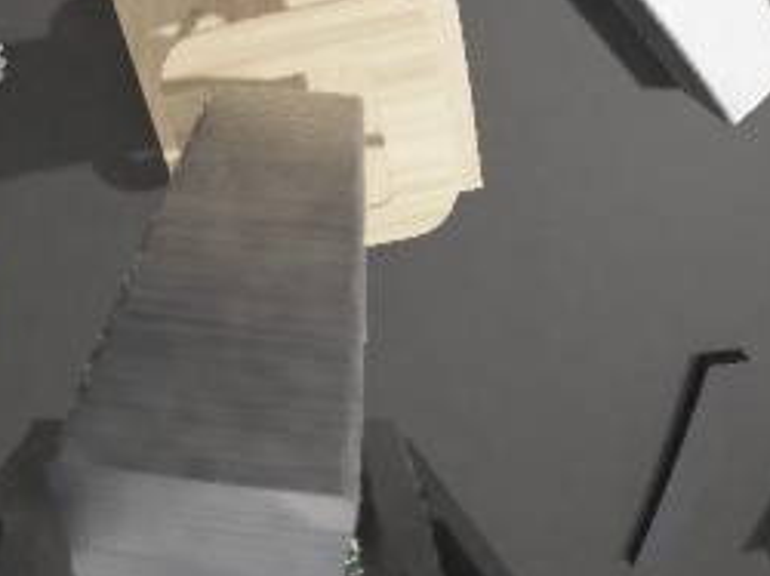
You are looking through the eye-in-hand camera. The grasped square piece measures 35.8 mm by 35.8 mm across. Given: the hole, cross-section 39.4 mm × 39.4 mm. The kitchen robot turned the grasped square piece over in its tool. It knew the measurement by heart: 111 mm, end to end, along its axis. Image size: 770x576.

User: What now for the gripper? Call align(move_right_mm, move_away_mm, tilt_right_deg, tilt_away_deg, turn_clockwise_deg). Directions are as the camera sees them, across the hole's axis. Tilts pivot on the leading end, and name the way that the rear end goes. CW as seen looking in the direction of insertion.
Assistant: align(5.4, 1.3, 6, -4, -15)

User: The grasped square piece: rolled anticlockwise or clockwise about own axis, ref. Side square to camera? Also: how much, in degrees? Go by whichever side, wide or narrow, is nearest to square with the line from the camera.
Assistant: anticlockwise, 8 degrees
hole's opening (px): x=305, y=149
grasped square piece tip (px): x=284, y=158
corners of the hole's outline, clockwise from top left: x=208, y=94, x=368, y=58, x=395, y=203, x=248, y=232
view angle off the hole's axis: 22 degrees
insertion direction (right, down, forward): [0.07, -0.57, 0.82]
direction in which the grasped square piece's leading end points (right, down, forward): [0.17, -0.63, 0.76]
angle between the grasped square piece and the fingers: 12 degrees
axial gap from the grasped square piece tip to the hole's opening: 8.0 mm
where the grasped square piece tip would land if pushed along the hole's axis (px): x=283, y=145
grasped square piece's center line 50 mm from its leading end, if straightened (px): x=288, y=265
